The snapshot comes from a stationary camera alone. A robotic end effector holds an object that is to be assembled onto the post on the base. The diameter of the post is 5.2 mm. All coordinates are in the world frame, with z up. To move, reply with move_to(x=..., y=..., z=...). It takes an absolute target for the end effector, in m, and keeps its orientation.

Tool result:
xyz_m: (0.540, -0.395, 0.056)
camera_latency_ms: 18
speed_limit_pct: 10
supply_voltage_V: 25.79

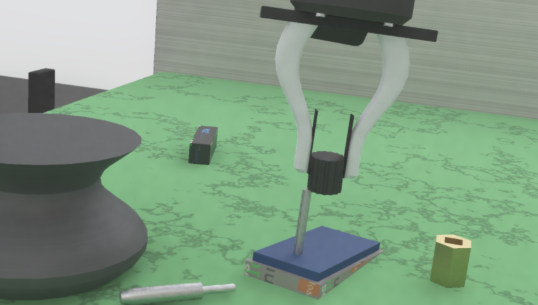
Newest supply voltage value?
25.79 V
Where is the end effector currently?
(0.540, -0.395, 0.056)
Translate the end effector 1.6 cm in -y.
move_to(x=0.540, y=-0.411, z=0.056)
